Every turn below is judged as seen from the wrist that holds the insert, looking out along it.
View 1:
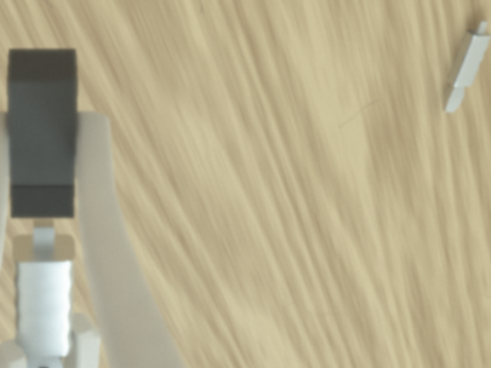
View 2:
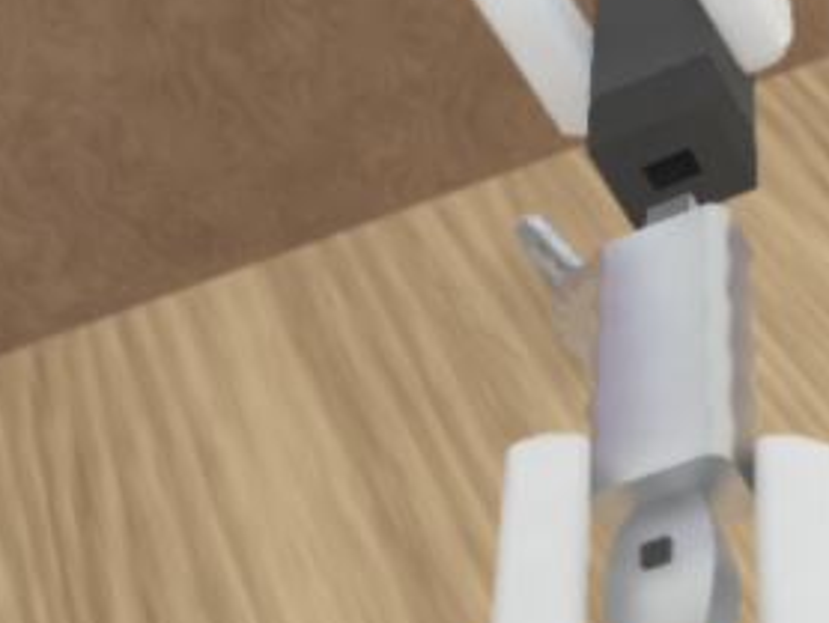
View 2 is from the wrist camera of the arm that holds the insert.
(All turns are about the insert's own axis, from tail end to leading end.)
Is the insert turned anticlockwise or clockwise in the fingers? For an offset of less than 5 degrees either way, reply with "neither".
anticlockwise
